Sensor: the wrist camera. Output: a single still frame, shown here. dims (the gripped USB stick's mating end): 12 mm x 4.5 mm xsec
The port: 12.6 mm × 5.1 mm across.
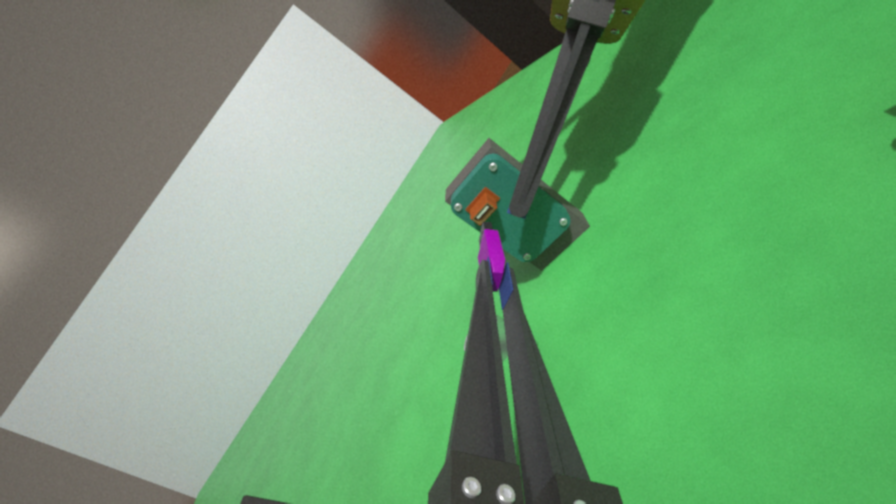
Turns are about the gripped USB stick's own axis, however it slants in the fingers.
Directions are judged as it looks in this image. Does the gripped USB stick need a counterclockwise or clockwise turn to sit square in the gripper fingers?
Clockwise
